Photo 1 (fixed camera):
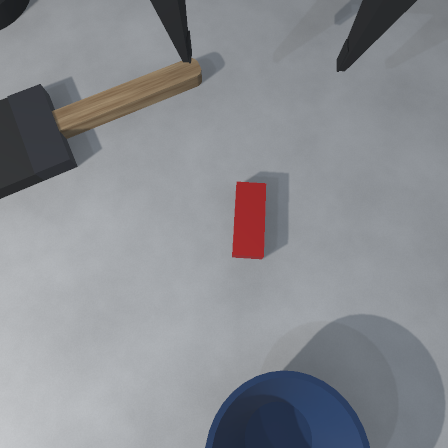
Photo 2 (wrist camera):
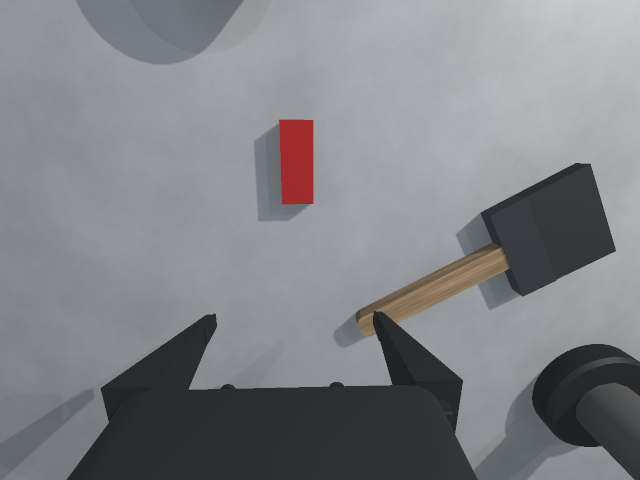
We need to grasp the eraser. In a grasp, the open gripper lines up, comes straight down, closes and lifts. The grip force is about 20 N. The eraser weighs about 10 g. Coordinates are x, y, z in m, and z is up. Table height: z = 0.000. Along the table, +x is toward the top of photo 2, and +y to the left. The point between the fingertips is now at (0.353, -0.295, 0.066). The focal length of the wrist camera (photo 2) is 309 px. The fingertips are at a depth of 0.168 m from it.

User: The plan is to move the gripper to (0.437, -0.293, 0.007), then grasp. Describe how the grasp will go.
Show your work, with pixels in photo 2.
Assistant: Open fingertips: (228, 158) and (358, 157)
Their height above the table: 0.007 m
Way in: clear.
The fingers overlap it by 0.005 m from their tips.
Width at the pads: 0.020 m
Once gripped, the pads press on it head-on.
Weight: about 10 g
Center of mass: (297, 163), 0.004 m horizontally from the middle of where it's gripped
The pads can hold that.
Answer: It's held firmly, and lifts cleanly.

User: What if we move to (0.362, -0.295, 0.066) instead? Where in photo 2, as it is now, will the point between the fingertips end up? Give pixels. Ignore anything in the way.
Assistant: (294, 305)

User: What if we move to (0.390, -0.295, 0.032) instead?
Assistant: (296, 237)

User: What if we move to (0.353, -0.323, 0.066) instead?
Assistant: (347, 318)
